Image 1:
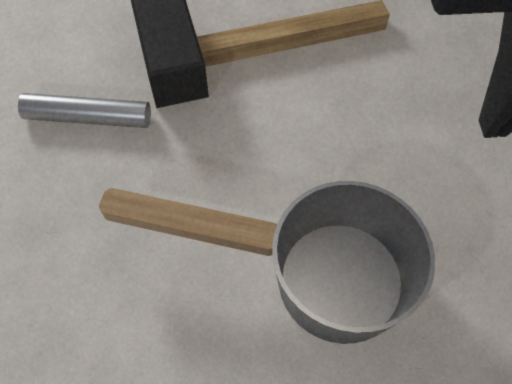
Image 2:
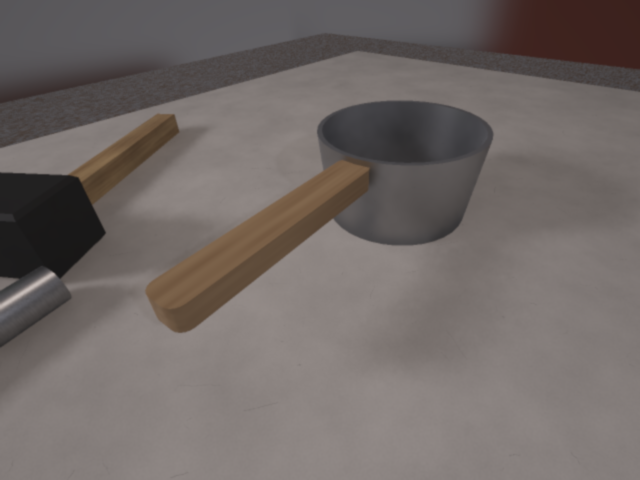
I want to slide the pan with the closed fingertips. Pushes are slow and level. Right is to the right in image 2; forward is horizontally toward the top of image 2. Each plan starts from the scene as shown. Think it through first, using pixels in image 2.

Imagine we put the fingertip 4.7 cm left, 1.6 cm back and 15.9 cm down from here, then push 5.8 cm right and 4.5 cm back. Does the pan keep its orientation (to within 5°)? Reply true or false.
Center of mass: (390, 181)
Path: (327, 165) to (398, 186)
Looking along the push, its line passes 2.8 cm left of the center of mass.
Pushing on the left turns it clockwise.
Answer: false

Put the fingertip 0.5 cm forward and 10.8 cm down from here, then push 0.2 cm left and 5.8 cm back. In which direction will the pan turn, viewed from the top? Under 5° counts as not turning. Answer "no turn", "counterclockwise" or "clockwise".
Center of mass: (390, 181)
Path: (378, 100) to (385, 124)
Looking along the push, its line passes 0.2 cm right of the center of mass.
That leaves almost no lever to turn it.
Answer: no turn

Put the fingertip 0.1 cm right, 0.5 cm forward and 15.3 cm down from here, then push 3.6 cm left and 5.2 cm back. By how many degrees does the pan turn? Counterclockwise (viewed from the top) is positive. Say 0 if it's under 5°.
Center of mass: (390, 181)
Path: (377, 147) to (343, 174)
Looking along the push, its line passes 5.0 cm right of the center of mass.
Pushing on the right turns it counterclockwise.
Answer: 27
